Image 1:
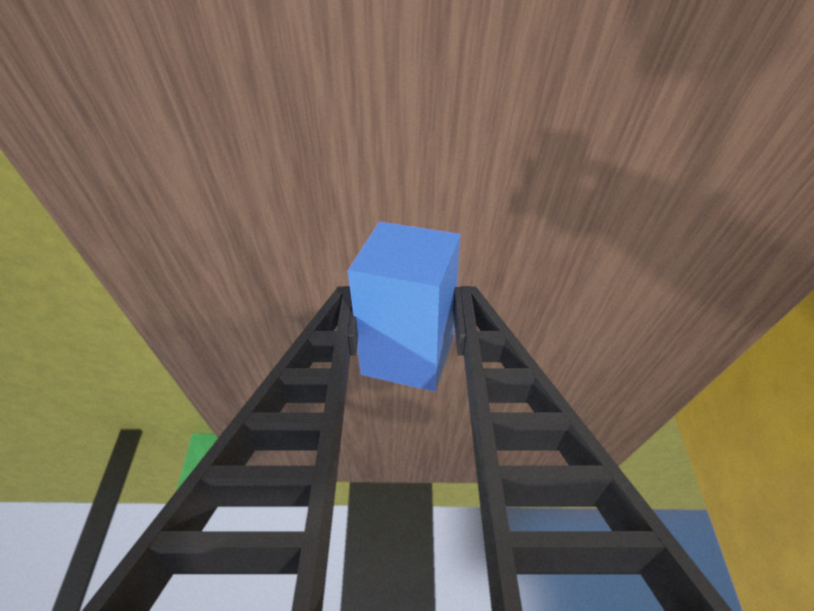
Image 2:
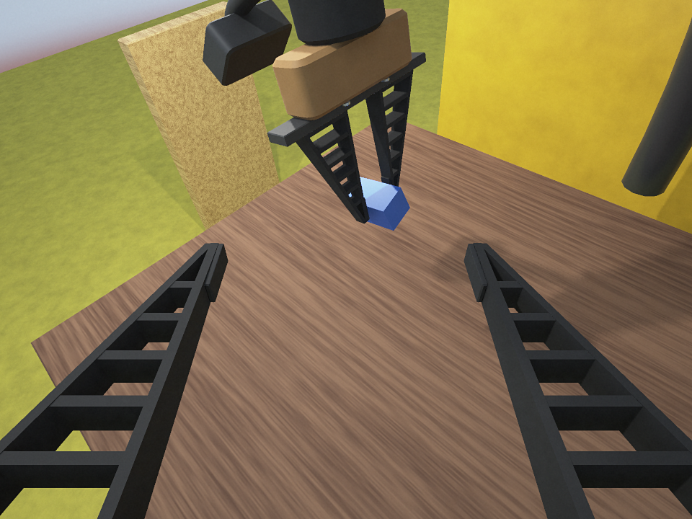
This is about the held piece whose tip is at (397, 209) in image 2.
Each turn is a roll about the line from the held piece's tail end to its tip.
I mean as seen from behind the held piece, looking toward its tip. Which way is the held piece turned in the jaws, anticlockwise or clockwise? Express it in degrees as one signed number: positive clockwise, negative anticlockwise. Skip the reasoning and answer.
17.2
